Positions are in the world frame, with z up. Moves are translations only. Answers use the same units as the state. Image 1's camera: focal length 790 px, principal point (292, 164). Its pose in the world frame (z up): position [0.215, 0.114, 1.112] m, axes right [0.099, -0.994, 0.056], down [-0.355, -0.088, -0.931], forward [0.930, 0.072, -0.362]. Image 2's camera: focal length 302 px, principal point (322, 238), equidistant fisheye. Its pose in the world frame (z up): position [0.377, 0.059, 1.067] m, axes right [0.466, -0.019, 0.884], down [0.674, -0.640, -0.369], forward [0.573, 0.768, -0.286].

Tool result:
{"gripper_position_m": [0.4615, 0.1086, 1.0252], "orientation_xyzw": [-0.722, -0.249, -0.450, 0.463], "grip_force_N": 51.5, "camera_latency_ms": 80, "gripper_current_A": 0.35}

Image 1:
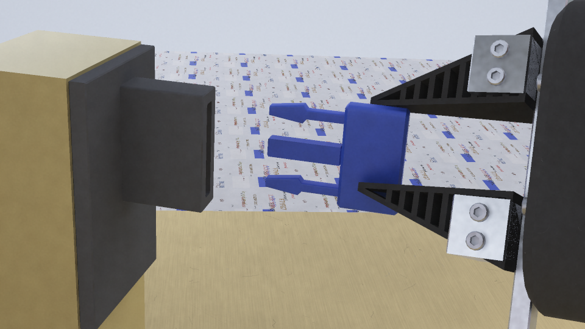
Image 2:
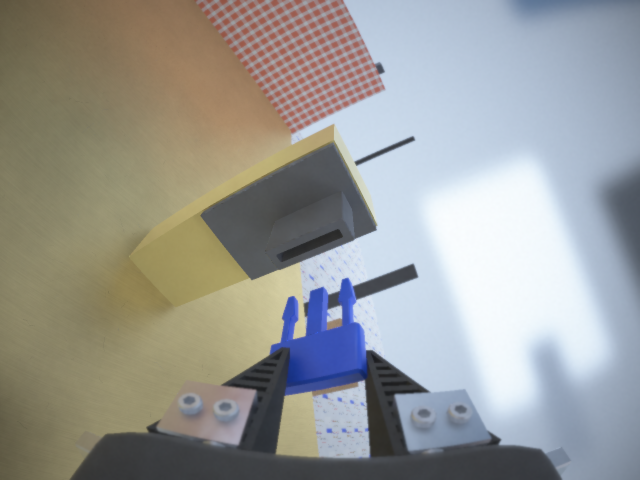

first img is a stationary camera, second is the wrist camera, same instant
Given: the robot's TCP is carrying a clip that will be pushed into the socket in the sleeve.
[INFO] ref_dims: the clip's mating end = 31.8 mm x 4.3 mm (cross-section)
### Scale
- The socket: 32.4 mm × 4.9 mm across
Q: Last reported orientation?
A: [-0.722, -0.249, -0.450, 0.463]
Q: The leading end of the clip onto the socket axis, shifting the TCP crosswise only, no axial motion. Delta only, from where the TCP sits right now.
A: [-0.0122, 0.0015, 0.0003]
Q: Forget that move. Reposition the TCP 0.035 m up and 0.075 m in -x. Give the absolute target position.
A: [0.3865, 0.1086, 1.0602]
